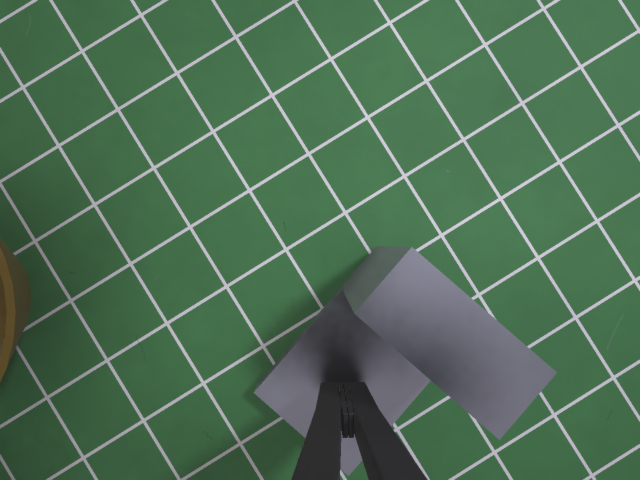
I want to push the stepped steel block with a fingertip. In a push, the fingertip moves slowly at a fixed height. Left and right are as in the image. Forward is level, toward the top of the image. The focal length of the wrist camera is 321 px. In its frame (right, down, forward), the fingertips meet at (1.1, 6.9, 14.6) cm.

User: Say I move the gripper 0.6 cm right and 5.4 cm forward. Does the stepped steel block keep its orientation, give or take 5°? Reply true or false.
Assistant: false
